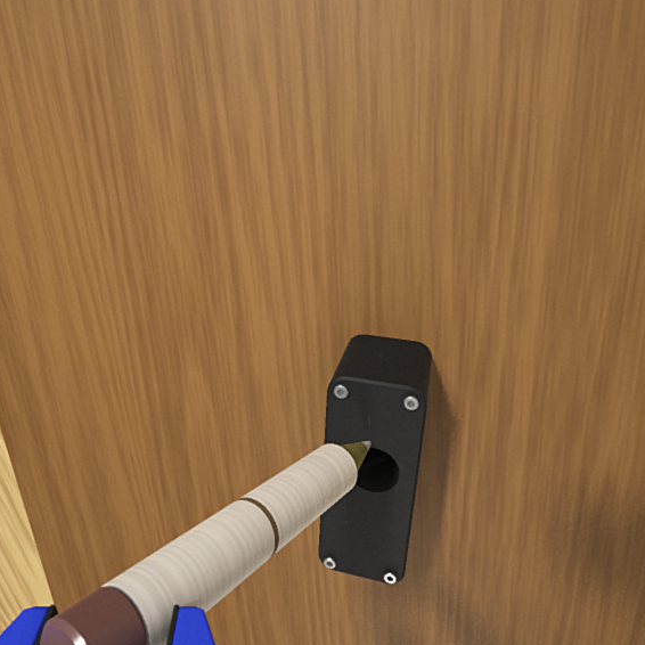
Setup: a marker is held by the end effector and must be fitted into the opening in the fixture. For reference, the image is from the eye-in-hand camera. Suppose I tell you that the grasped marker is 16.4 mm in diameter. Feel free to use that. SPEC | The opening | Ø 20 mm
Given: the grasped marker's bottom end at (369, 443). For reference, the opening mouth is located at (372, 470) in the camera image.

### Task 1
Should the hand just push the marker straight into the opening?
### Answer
Not yet. Tilt the marker's tail end 19° to the right and 9° further from the camera, pivoting on its leading end. Shift the marker 3.6 mm to the right and 13.3 mm further from the camera. Then push it straight in.
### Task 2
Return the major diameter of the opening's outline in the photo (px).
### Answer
54
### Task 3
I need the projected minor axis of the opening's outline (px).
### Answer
43
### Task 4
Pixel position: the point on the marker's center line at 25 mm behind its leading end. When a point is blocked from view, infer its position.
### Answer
(335, 467)
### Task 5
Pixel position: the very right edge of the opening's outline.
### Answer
(398, 478)
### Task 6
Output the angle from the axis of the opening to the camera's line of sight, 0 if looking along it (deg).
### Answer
38
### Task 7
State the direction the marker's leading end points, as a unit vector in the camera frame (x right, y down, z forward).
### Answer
[0.54, -0.11, 0.83]
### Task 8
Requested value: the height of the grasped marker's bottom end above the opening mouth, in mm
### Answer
2.7
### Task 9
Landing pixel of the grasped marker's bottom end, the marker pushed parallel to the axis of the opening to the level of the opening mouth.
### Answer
(370, 438)
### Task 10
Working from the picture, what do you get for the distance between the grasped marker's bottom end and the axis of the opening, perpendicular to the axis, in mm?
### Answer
13.8
